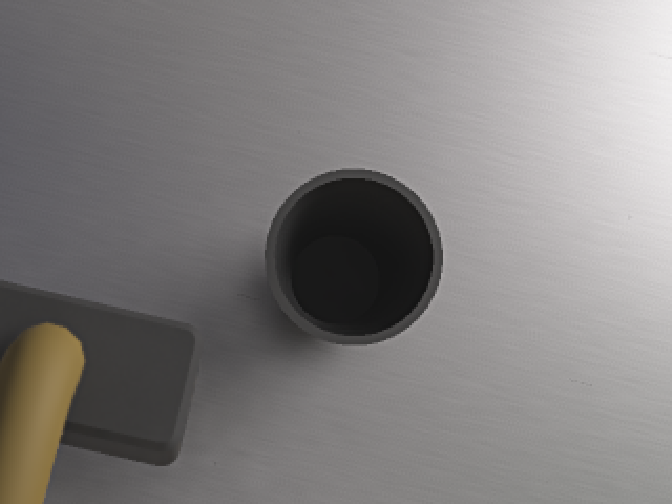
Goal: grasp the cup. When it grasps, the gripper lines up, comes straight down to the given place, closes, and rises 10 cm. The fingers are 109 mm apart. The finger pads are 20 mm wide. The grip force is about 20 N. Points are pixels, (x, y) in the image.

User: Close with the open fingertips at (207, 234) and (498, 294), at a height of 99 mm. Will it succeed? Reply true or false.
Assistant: false
